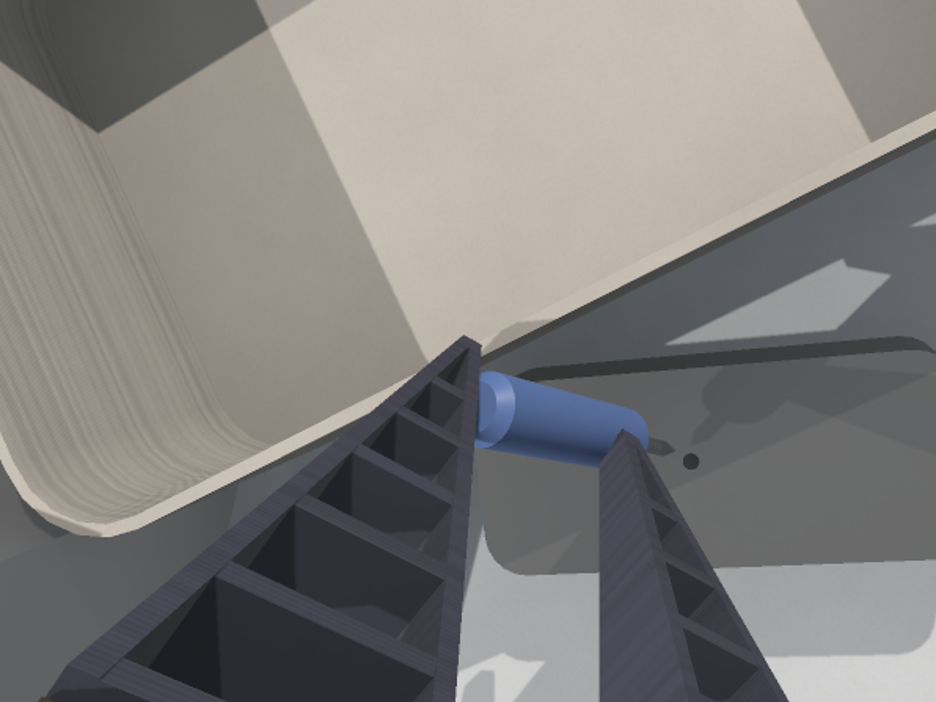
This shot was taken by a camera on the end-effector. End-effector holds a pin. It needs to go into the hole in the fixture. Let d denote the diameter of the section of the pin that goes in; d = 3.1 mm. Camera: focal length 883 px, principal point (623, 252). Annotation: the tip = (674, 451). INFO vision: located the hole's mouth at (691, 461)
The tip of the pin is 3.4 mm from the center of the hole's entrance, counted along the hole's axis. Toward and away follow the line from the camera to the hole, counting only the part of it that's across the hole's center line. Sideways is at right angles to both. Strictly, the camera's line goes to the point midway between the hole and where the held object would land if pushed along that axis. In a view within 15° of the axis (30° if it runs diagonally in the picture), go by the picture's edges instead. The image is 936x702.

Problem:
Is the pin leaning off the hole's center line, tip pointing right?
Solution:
Yes
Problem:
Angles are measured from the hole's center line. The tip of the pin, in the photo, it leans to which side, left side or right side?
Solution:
right
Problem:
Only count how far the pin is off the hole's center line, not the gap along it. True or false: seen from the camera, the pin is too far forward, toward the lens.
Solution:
True
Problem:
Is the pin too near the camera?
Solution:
Yes
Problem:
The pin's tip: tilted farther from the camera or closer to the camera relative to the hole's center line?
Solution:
Farther
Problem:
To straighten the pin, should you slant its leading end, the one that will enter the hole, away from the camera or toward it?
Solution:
toward
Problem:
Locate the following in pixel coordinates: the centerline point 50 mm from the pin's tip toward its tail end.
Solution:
(523, 417)
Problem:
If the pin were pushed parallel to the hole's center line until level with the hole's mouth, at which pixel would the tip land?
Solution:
(676, 447)
